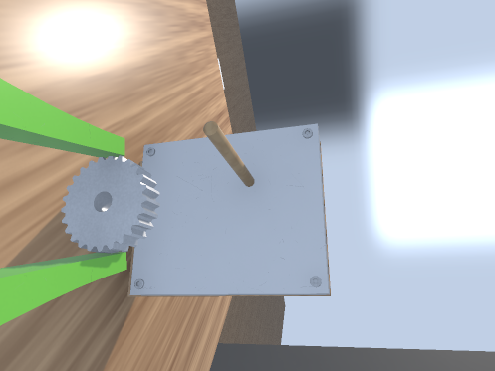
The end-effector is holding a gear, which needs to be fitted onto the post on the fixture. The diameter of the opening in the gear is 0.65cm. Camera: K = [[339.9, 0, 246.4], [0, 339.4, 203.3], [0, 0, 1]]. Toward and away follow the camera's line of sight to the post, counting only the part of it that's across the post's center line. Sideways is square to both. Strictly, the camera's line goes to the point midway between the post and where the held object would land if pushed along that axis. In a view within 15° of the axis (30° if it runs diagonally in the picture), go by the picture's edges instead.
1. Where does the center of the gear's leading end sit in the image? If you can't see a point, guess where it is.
[118, 207]

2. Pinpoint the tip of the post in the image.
[209, 126]

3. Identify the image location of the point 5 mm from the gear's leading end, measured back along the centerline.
[108, 203]

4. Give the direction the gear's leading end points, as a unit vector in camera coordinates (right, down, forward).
[0.27, 0.24, 0.93]

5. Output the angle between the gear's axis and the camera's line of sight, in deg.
38°

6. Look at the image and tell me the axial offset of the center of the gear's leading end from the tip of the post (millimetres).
10.6 mm

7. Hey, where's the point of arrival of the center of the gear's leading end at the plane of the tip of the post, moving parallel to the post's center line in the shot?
[136, 215]

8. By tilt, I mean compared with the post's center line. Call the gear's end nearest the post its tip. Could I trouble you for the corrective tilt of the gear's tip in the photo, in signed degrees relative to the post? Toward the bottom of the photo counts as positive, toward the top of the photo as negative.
+2°

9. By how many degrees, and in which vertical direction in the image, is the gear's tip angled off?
2° up

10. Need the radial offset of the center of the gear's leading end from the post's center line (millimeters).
40.9 mm
